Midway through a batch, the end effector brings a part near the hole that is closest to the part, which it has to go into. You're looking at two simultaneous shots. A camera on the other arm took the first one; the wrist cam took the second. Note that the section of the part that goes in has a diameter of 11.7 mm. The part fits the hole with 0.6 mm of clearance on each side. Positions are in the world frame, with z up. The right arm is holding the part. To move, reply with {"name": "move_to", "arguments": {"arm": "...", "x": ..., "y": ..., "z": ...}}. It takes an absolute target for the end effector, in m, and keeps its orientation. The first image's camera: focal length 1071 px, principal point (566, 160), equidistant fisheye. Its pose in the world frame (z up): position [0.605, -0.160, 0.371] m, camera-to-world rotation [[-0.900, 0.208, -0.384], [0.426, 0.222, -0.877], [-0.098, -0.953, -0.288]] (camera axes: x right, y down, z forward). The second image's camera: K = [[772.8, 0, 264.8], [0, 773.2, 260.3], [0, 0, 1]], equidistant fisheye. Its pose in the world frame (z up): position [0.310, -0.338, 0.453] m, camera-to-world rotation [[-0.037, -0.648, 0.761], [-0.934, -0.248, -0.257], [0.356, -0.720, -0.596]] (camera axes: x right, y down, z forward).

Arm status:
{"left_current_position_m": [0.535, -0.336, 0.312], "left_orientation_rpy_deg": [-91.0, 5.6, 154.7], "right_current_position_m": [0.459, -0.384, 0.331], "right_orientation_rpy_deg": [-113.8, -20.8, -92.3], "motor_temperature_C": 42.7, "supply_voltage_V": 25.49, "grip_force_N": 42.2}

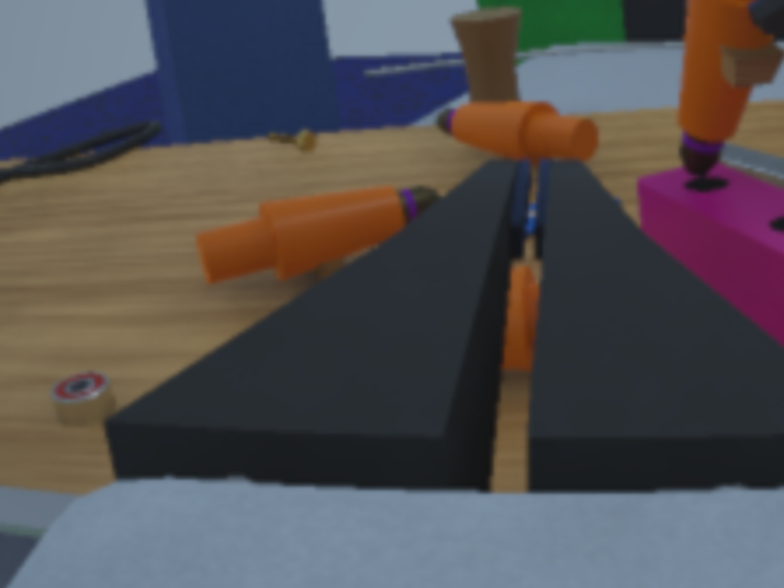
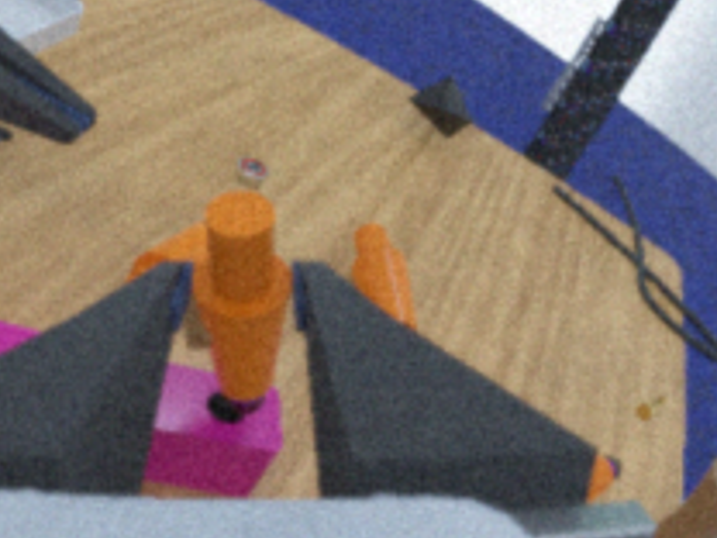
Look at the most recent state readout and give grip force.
42.2 N
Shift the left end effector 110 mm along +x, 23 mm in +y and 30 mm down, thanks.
{"name": "move_to", "arguments": {"arm": "left", "x": 0.645, "y": -0.313, "z": 0.282}}
